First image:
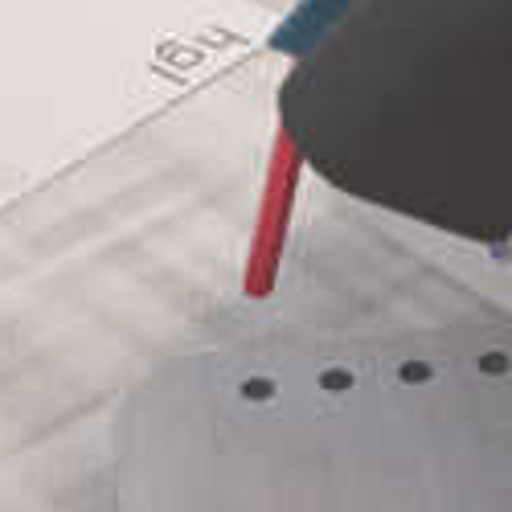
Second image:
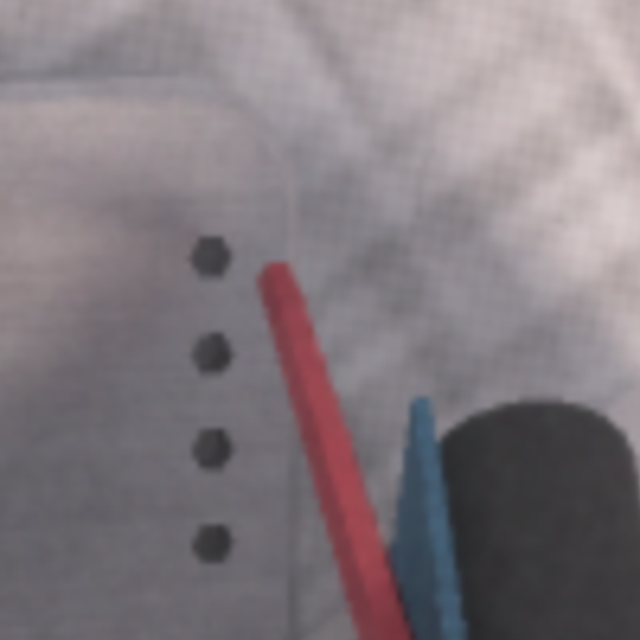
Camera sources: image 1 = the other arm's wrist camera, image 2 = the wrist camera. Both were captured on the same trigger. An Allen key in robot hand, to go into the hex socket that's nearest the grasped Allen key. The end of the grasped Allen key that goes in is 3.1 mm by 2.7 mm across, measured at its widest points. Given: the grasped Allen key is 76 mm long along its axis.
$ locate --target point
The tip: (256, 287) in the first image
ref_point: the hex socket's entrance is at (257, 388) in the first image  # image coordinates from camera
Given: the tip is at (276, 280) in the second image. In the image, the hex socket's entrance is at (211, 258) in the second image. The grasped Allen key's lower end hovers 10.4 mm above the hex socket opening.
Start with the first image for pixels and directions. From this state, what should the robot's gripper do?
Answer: Swing the Allen key's rear end 10° left and 13° away from the camera, pivoting on its tip. Move the Allen key 1.8 mm towards the camera. Then guide it straight in.
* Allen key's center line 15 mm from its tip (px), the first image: (281, 179)
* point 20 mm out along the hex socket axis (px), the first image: (249, 214)
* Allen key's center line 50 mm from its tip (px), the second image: (353, 527)
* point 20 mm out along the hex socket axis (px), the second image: (297, 290)
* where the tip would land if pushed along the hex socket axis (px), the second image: (233, 263)
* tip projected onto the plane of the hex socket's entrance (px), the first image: (260, 376)
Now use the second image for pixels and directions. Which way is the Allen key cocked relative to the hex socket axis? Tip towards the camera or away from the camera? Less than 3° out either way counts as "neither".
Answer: away
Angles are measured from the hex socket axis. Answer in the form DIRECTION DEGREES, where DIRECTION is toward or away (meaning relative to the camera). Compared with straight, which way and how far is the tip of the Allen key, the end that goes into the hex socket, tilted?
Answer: away 9
